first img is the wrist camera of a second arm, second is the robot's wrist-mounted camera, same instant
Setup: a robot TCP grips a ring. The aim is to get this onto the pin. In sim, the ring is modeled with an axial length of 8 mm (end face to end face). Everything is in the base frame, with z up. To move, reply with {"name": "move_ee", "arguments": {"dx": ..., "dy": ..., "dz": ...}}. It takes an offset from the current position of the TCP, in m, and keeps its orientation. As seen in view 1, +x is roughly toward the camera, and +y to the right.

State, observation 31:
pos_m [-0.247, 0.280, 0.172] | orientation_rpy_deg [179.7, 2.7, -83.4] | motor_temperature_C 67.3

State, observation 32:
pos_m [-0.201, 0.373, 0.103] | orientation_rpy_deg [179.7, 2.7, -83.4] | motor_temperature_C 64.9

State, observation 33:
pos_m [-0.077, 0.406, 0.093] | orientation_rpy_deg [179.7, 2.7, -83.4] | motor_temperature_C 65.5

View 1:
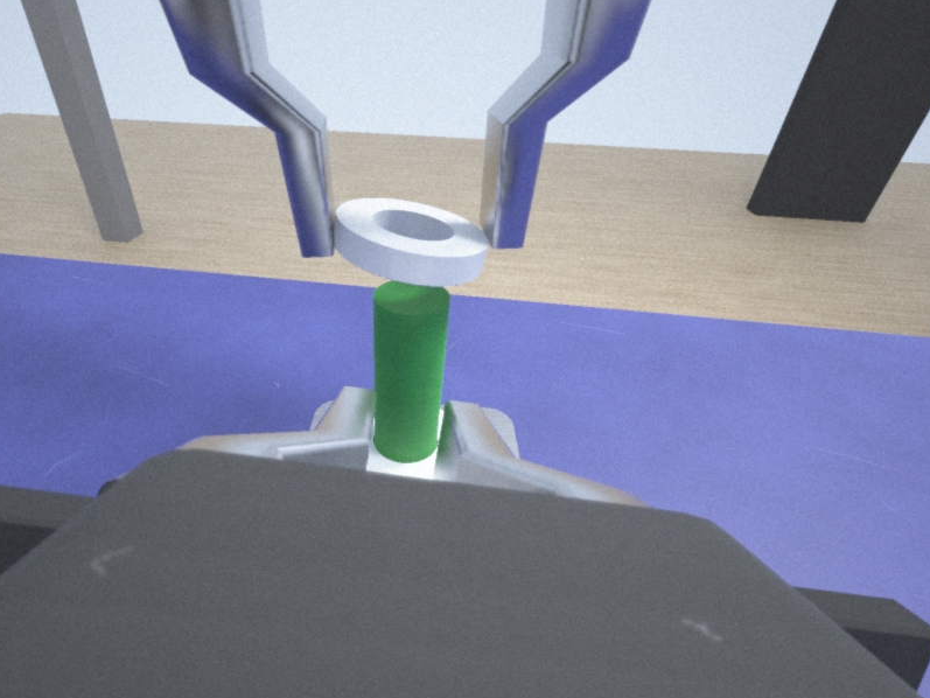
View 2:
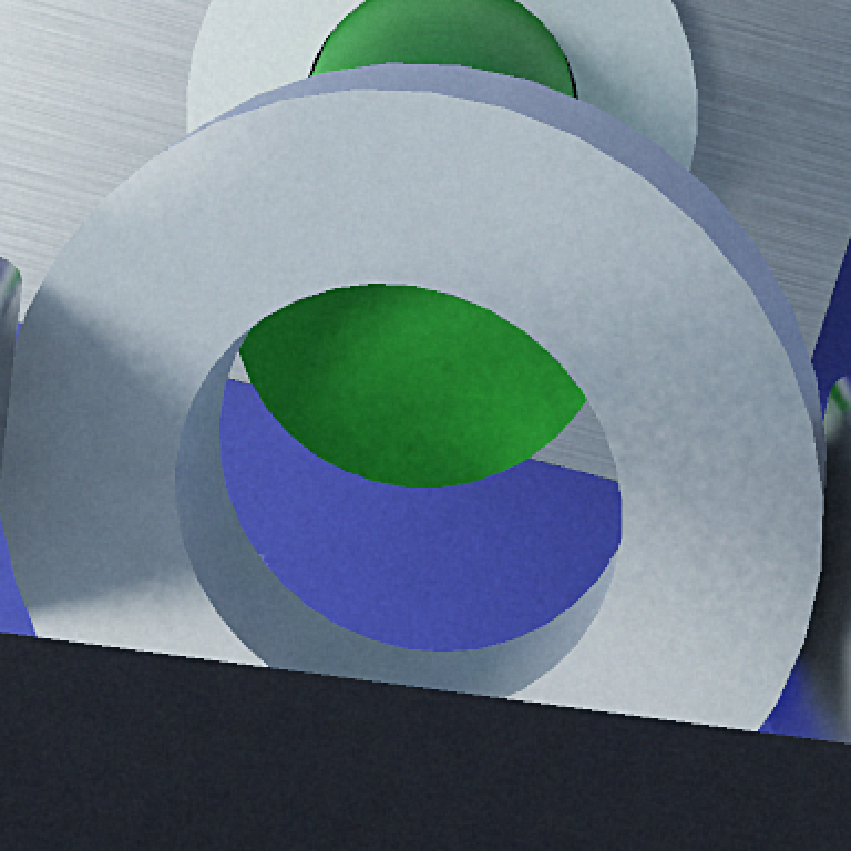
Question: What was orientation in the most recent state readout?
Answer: [179.7, 2.7, -83.4]
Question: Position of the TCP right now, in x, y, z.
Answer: [-0.077, 0.406, 0.093]
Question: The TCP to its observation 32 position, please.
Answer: {"name": "move_ee", "arguments": {"dx": -0.124, "dy": -0.033, "dz": 0.010}}
